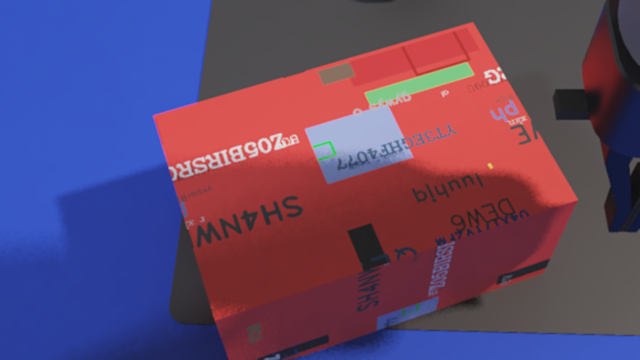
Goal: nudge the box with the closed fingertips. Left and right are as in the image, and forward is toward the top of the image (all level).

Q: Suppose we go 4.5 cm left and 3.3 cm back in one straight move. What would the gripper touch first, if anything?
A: Nothing
